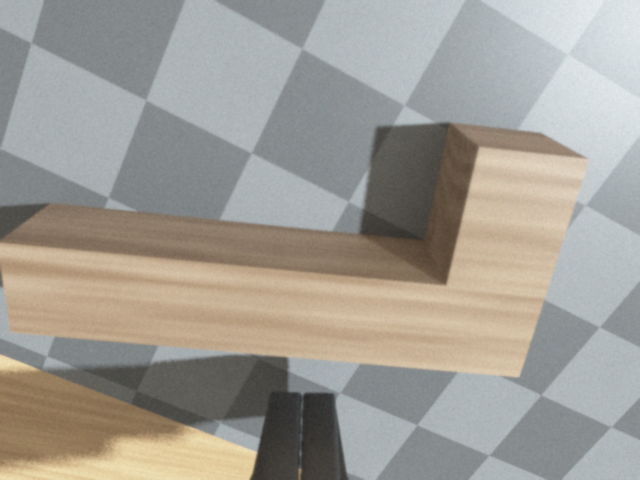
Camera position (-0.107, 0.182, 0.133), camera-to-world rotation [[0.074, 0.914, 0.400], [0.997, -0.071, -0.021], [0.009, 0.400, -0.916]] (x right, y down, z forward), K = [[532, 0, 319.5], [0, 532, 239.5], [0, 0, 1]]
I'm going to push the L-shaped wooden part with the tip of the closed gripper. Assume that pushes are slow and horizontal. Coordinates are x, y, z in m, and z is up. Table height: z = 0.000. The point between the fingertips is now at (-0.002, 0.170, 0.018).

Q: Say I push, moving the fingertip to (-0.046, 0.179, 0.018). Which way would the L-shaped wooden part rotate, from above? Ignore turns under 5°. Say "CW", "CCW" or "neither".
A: neither

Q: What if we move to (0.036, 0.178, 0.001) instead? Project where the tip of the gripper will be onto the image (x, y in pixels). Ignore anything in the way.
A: (335, 473)
